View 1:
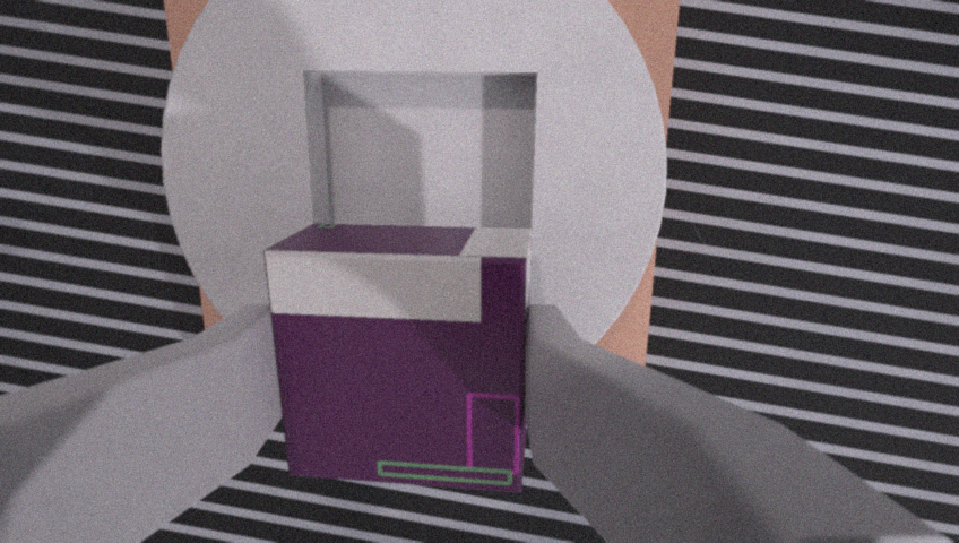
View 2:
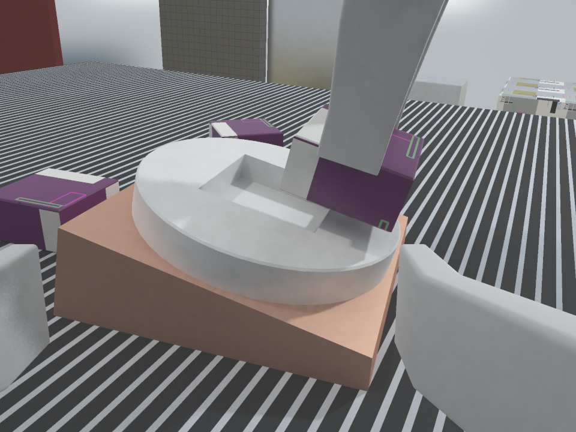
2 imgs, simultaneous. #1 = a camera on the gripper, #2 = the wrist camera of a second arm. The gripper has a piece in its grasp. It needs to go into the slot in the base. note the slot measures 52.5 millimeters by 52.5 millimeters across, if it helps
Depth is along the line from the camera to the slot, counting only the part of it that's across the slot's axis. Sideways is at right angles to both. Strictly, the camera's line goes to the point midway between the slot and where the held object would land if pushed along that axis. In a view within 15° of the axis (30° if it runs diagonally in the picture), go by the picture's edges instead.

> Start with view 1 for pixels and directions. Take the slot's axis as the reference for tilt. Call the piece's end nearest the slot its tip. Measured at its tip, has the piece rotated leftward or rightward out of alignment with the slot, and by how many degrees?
Rightward, 3°
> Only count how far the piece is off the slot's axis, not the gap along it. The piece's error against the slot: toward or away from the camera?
Away
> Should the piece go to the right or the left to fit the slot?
It should go to the left.
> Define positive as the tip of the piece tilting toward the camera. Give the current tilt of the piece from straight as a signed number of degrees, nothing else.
3
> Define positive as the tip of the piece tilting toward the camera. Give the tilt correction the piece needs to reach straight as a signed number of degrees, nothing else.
-3
